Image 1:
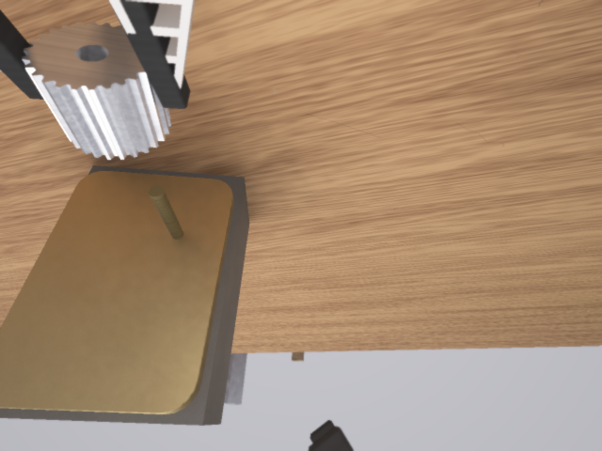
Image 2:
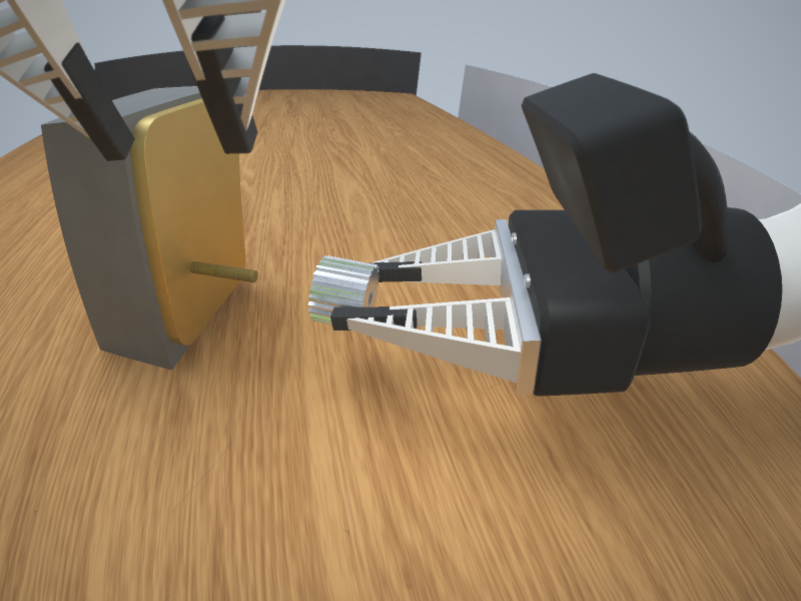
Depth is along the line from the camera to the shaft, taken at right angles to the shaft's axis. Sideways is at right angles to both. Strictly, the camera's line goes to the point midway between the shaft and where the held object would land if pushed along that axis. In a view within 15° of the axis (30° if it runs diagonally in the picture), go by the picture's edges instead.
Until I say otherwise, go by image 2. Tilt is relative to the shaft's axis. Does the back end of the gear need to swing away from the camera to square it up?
Yes
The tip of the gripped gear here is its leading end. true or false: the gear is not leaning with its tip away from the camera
false
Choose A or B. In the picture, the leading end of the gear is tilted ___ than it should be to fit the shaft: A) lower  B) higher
B
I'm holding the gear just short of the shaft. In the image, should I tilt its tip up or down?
Down
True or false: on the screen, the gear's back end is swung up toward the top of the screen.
False
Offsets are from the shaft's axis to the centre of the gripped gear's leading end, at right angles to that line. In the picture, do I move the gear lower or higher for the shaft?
Move it higher in the picture.
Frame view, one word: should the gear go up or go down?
up
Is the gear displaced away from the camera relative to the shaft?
Yes
